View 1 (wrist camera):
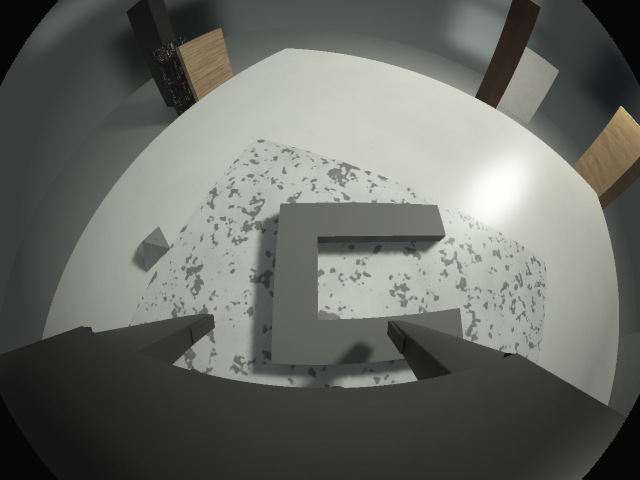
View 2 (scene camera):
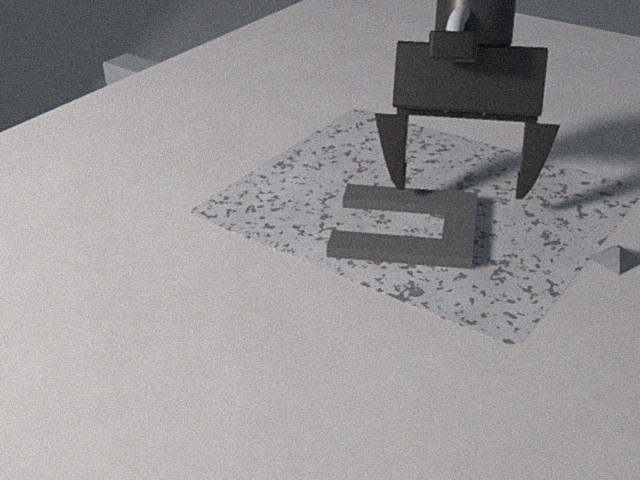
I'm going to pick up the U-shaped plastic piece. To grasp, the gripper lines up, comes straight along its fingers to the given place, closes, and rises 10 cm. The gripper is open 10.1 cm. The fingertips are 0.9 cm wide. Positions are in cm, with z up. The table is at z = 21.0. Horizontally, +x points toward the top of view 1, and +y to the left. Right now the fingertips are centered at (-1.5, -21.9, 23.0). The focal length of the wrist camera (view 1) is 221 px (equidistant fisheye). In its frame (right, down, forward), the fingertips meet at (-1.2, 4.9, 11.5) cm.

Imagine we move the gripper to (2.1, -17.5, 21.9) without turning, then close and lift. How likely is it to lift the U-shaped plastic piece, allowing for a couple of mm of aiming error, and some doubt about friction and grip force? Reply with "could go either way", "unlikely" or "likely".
unlikely
